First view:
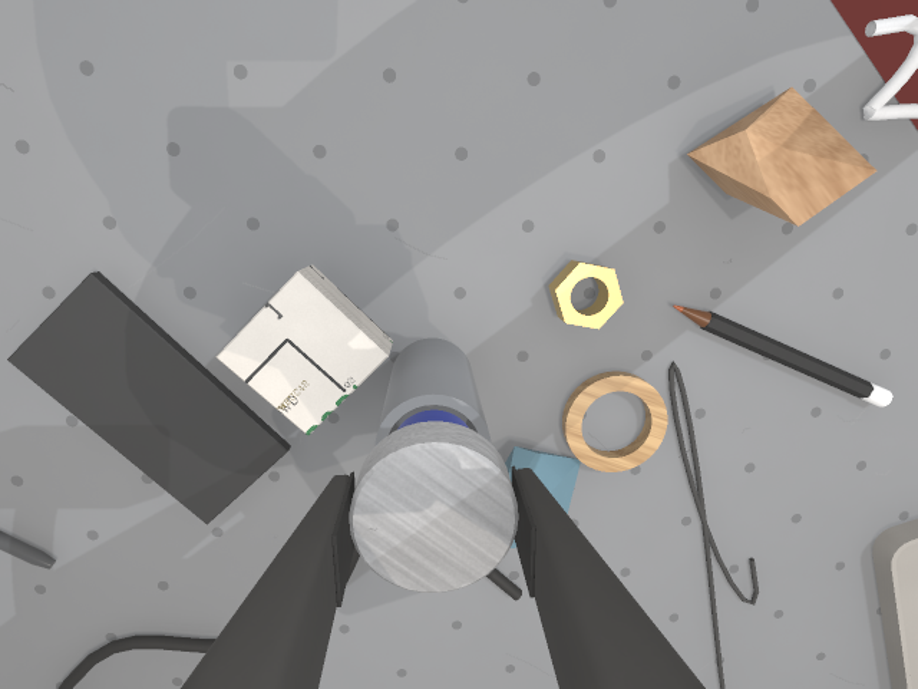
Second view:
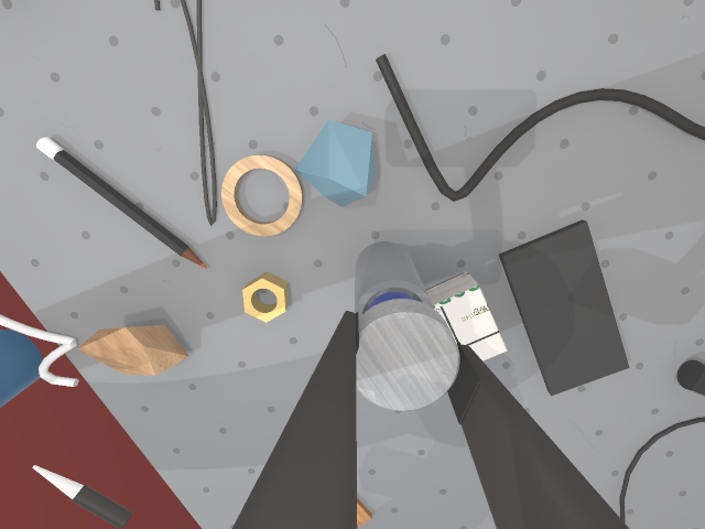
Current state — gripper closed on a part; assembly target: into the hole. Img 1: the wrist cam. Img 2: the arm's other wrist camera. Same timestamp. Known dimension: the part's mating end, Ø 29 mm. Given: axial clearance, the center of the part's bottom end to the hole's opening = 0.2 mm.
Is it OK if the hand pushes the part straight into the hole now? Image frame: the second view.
Yes. It's lined up and straight, so slide it straight in.
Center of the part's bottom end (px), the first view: [433, 449]
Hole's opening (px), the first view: [433, 449]
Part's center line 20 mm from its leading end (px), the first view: [434, 480]
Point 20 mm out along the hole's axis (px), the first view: [434, 481]
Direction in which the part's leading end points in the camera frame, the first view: [-0.05, -0.24, 0.97]
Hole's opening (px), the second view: [394, 317]
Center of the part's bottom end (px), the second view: [394, 318]
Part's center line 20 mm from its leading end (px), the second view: [398, 338]
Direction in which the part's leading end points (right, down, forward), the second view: [0.01, -0.29, 0.96]
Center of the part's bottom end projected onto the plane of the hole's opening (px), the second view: [394, 318]
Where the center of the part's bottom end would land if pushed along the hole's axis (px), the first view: [433, 448]
